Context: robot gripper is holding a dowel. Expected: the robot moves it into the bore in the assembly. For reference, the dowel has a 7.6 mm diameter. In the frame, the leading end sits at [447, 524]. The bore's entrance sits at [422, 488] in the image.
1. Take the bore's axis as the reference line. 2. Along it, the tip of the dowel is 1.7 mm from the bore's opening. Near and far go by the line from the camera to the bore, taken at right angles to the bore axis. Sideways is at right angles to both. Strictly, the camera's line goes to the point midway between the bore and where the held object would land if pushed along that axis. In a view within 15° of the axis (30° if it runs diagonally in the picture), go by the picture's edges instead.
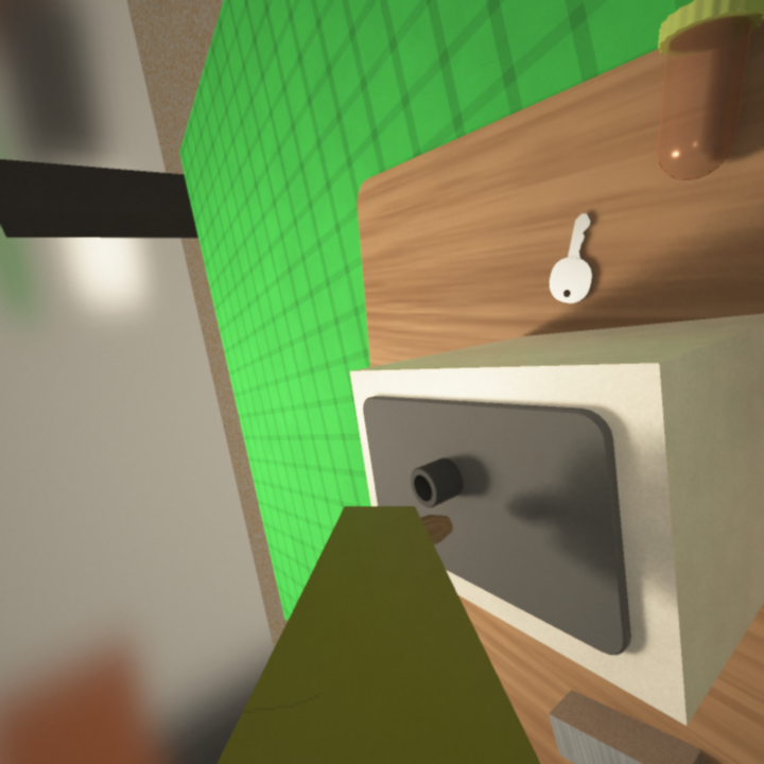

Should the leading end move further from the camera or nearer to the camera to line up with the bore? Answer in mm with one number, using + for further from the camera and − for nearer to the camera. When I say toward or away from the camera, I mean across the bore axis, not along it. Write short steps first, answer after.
Leading end at [447, 524], bore at [422, 488]
Gap along the axis ≈ 1.7 mm
Pushed straight in, it lands at [452, 521]
Its miss has a component of 12.3 px nearer to the camera
Scale that way ≈ 2.07 px/mm
Offset = 12.3 / 2.07 = 5.9 mm
=> 5.9
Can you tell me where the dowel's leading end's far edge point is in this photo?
[443, 525]
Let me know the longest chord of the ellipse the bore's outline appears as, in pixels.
28 px
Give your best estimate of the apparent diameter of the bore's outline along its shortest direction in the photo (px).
16 px
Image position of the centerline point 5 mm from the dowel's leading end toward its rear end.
[432, 529]
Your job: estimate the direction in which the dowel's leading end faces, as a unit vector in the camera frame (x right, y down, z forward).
[0.89, -0.13, 0.43]
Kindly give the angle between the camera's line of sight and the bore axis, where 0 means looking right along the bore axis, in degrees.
55°
